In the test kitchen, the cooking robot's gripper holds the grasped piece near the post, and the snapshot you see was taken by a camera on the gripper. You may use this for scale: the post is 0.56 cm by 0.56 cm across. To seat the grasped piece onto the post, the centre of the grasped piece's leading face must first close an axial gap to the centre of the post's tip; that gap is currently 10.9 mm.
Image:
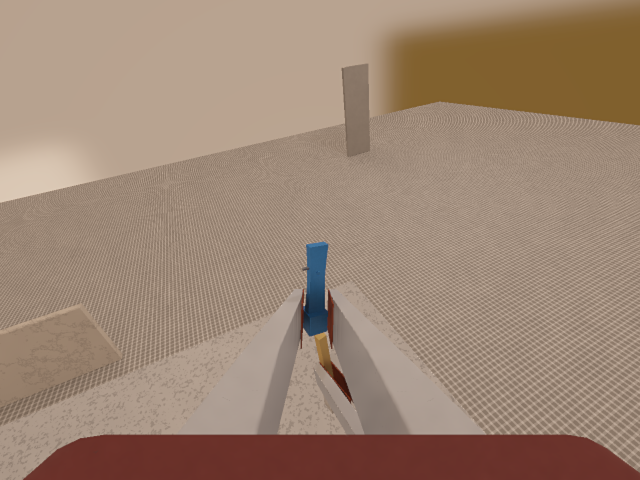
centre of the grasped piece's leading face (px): [314, 328]
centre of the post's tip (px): [320, 334]
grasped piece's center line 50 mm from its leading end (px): [317, 250]
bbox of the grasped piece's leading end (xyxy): [300, 320, 328, 337]
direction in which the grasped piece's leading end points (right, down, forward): [-0.04, 0.93, 0.35]
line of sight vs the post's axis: 38°
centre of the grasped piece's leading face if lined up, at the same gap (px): [317, 323]
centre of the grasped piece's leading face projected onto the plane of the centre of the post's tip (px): [316, 339]

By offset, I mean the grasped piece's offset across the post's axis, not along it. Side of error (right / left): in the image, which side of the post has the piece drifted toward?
Left

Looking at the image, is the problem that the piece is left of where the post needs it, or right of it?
It's left of it.

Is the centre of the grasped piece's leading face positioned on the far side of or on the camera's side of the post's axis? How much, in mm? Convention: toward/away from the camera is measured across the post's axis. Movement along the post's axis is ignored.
camera's side, 3 mm

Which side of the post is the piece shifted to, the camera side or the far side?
The camera side, 3 mm.

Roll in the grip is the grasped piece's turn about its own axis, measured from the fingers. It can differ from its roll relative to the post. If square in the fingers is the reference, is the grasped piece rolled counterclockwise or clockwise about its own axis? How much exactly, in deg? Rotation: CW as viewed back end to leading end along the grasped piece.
counterclockwise, 26°

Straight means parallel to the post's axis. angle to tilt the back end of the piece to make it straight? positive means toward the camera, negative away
+12°

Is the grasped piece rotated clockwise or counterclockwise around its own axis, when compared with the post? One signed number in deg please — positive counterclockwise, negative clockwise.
-8
